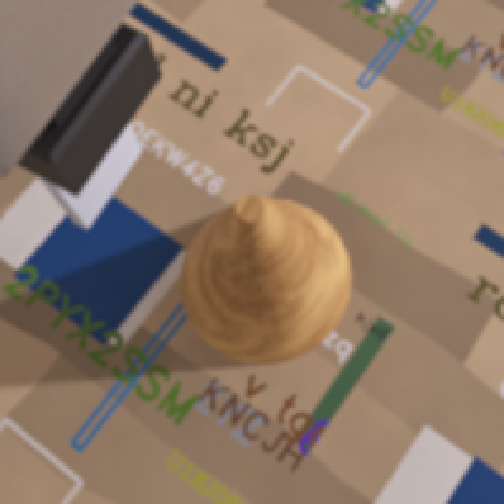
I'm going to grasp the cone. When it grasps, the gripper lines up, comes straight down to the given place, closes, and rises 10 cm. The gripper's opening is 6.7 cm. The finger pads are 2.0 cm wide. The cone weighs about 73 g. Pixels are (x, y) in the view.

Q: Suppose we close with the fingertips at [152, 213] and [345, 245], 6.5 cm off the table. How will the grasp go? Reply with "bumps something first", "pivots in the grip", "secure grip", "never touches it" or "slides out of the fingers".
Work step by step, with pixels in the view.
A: Way in: clear.
The fingers overlap it by 1.7 cm from their tips.
Width at the pads: 2.0 cm
Once gripped, the pads press on it about 20° from head-on.
Weight: about 73 g
Center of mass: [262, 261], 0.1 cm horizontally from the middle of where it's gripped
The pads can hold that.
Answer: secure grip
